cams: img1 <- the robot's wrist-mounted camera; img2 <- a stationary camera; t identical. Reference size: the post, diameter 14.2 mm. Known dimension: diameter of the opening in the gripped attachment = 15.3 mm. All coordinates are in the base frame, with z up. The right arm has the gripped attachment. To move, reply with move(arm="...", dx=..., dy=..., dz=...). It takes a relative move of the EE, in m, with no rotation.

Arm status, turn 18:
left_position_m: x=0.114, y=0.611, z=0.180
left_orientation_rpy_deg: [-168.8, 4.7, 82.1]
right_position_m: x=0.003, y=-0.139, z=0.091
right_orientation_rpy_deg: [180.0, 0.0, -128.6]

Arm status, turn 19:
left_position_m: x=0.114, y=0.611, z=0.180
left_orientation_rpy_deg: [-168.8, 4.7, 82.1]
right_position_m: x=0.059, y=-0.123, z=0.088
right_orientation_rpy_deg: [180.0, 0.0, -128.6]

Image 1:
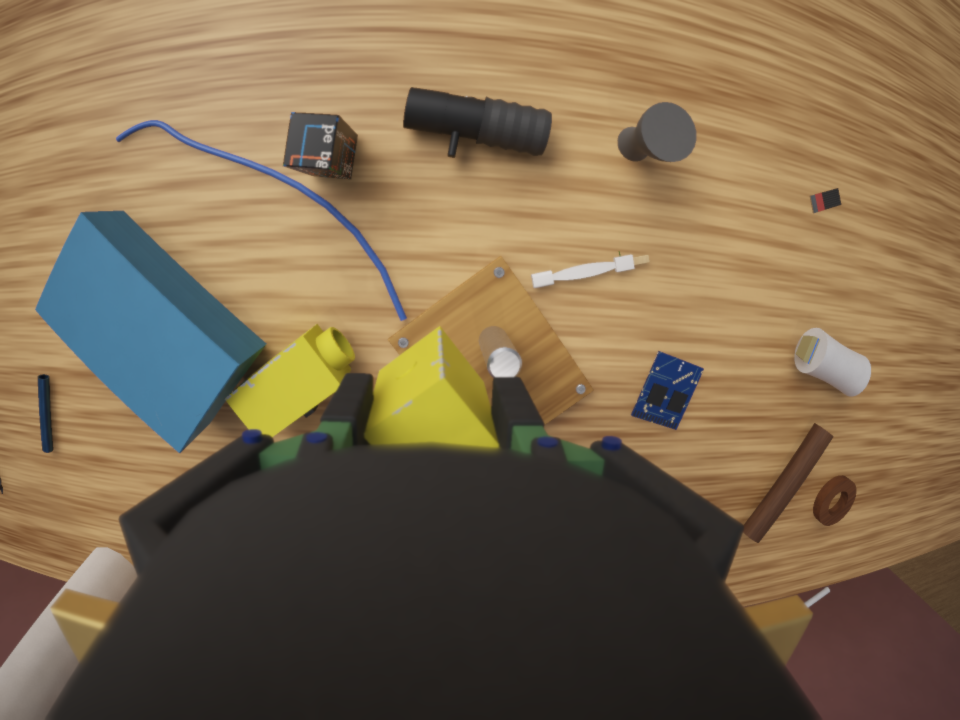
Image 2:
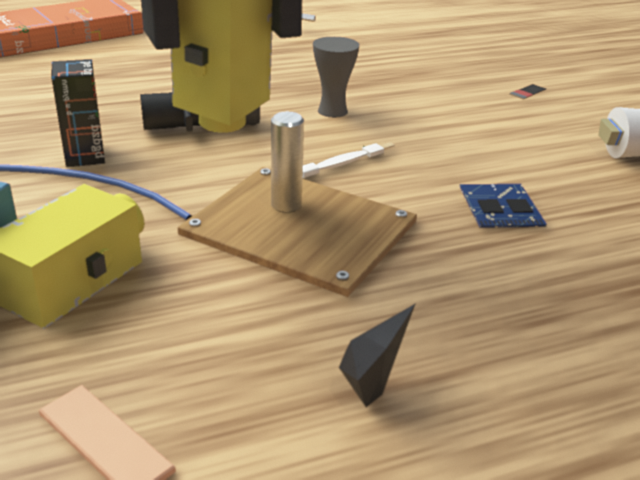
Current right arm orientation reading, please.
[180.0, 0.0, -128.6]
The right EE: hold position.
move(arm="right", dx=0.000, dy=0.000, dz=0.000)
